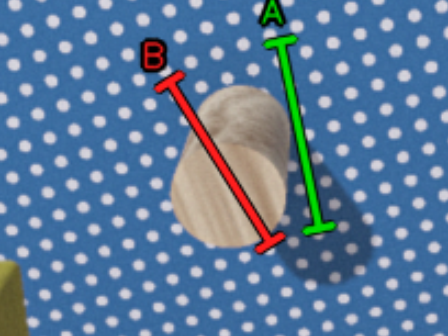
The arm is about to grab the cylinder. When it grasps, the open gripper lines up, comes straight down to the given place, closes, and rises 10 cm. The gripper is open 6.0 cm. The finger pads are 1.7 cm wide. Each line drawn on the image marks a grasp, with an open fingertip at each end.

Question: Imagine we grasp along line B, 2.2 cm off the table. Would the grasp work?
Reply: Yes.
